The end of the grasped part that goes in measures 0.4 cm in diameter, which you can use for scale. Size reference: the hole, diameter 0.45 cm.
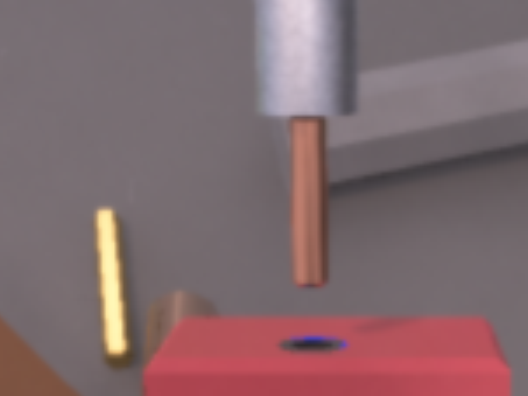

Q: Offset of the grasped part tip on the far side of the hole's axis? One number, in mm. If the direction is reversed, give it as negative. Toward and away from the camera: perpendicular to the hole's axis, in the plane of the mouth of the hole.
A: 0.0
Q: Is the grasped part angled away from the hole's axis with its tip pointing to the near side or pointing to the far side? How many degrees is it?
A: 0°
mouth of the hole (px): (312, 344)
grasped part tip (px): (310, 285)
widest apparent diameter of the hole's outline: 41 px
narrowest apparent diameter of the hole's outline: 9 px
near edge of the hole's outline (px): (312, 349)
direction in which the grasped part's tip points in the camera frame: [0.00, 0.94, 0.34]
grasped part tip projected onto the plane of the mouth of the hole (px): (311, 344)
